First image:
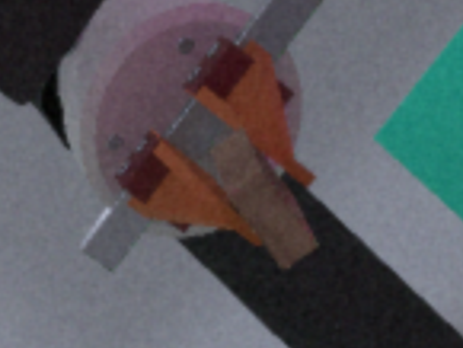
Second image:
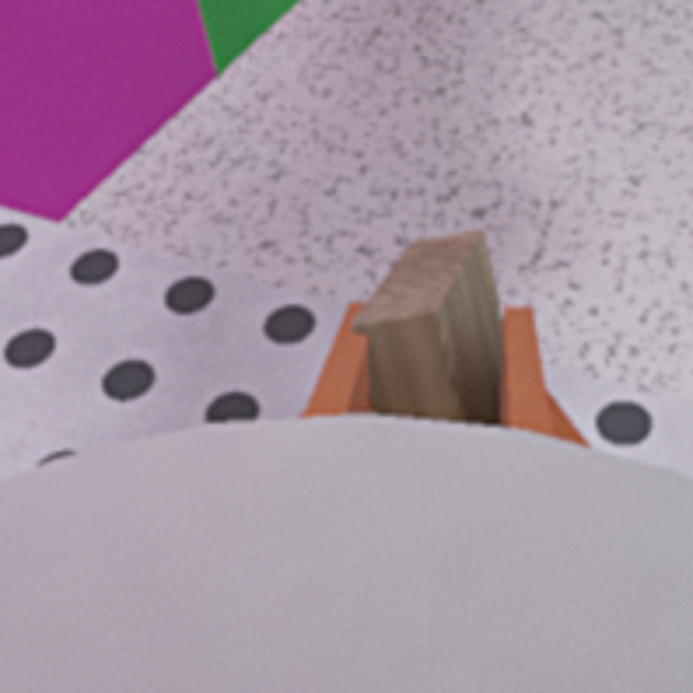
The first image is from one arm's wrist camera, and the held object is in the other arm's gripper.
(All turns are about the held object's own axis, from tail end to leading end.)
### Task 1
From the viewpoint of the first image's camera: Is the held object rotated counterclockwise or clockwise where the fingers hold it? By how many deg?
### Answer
13 degrees clockwise

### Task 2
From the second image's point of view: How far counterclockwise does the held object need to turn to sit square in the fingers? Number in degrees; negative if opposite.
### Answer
-13

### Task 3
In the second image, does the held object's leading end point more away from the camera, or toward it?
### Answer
Away
